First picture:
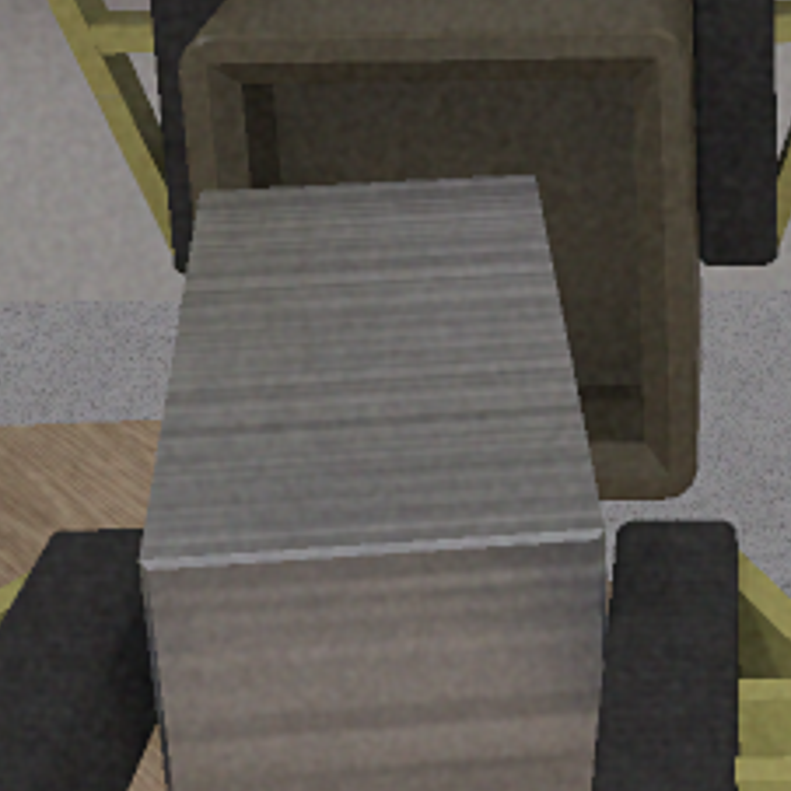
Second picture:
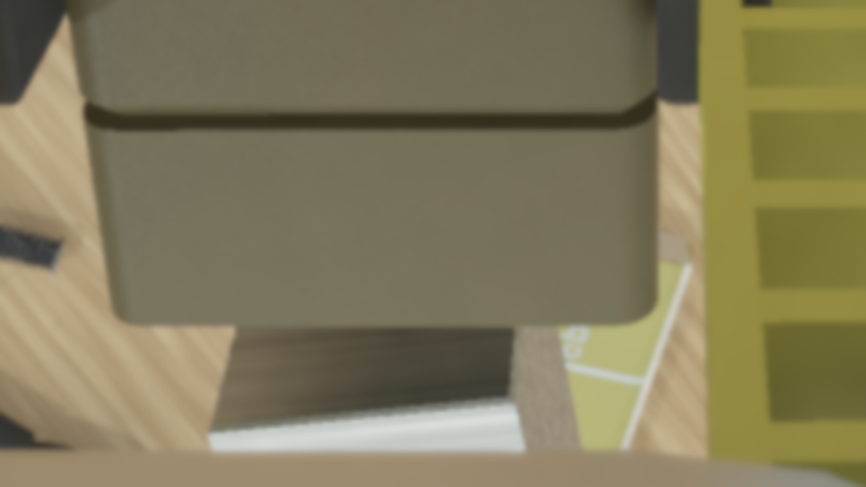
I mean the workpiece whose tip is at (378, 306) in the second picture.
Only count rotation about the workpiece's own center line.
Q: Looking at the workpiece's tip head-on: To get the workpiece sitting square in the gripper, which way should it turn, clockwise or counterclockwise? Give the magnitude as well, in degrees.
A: 0°
